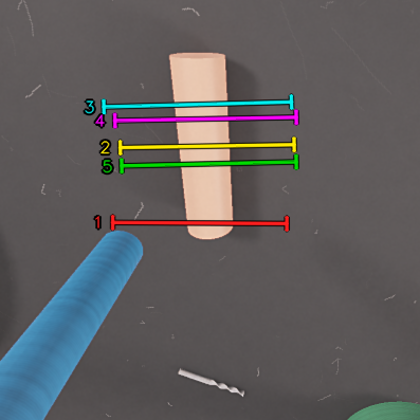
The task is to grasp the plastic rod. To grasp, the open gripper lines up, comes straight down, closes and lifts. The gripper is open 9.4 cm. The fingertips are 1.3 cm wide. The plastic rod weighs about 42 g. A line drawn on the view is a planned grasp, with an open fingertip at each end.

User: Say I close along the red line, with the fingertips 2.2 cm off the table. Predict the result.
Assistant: It slips out of the fingers as they lift.
